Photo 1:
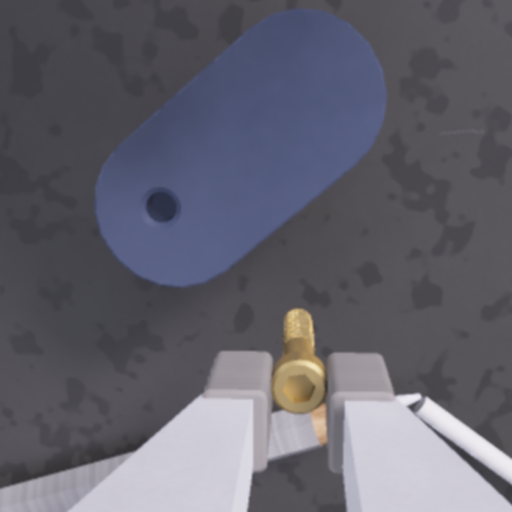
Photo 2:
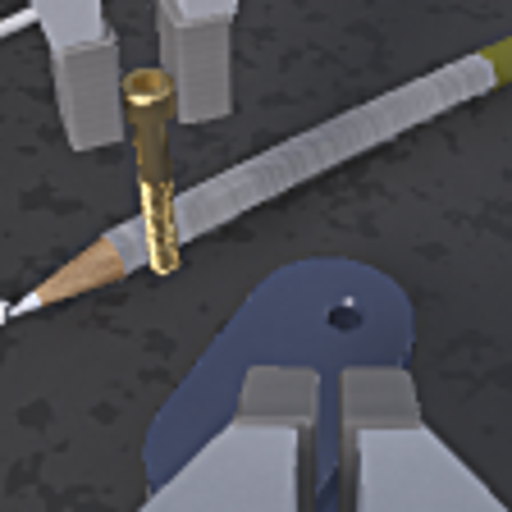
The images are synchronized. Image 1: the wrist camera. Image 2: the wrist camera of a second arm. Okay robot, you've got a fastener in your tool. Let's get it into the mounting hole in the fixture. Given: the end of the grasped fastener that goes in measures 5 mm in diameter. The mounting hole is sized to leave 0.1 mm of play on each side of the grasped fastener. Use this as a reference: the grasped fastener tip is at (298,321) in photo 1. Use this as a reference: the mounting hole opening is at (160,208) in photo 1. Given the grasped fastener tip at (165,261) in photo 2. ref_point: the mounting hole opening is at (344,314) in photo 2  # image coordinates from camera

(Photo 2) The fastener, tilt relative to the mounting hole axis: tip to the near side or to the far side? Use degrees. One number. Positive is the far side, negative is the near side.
1

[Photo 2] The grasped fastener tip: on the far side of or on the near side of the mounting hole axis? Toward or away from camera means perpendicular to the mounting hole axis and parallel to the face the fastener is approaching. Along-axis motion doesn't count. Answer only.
far side

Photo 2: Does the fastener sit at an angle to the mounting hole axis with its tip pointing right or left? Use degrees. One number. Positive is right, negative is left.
0

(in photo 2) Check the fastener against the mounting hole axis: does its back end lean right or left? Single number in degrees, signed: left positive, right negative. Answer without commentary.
0
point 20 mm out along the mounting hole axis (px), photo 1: (138,226)
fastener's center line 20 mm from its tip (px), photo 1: (298,353)
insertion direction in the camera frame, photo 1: [0.00, -0.33, 0.94]
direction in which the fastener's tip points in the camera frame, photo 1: [-0.01, -0.31, 0.95]
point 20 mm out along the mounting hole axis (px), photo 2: (351,223)
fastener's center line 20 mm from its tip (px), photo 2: (155,171)
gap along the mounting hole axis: 2 mm
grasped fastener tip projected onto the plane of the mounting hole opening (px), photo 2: (166,270)
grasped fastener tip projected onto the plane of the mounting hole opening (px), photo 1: (298,318)

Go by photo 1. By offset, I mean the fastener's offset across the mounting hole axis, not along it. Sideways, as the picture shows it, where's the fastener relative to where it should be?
Too far right
